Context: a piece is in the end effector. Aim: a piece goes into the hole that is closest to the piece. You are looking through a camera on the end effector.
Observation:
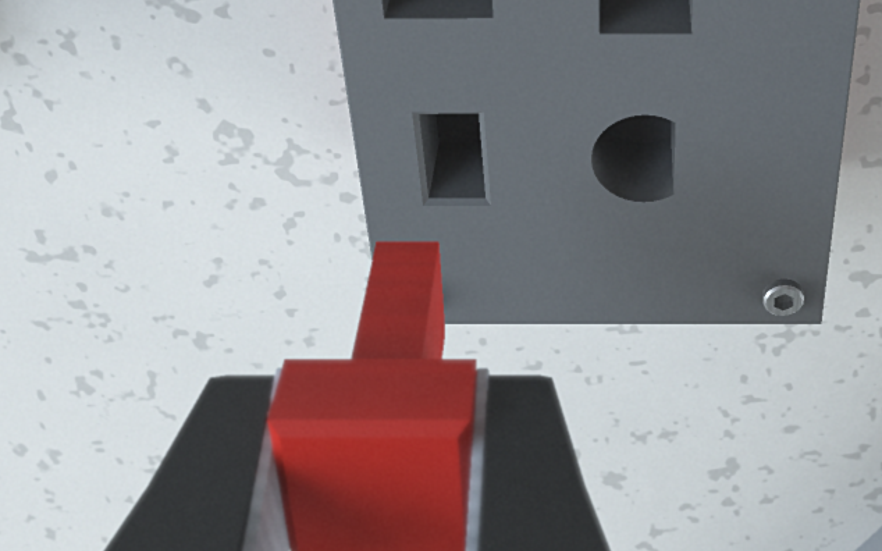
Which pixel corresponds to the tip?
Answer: (411, 288)
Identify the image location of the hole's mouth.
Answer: (452, 160)
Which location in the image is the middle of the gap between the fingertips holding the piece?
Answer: (389, 405)
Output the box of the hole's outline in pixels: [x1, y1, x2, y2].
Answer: [418, 116, 485, 201]
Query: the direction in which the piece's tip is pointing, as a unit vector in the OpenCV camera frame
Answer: [0.00, -0.57, 0.82]
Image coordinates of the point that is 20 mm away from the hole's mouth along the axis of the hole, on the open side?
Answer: (434, 265)
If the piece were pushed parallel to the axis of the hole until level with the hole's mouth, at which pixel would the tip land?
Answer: (443, 119)
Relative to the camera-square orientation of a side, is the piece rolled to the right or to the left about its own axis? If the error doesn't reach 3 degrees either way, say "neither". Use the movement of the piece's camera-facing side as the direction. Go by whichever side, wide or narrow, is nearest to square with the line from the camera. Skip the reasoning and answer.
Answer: Left
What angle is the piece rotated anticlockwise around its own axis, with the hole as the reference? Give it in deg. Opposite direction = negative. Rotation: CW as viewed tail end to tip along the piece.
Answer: -1
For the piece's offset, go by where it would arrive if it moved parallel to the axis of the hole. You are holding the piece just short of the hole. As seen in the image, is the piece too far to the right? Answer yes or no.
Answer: No
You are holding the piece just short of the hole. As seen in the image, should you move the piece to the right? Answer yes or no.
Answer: Yes
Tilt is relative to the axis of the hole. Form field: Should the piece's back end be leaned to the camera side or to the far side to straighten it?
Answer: The back end should be leaned 4° to the far side.
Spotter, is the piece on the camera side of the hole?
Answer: Yes
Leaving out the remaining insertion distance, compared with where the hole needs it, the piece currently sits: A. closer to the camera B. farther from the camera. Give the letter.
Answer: A
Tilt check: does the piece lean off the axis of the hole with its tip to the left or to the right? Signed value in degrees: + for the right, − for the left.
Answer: -1
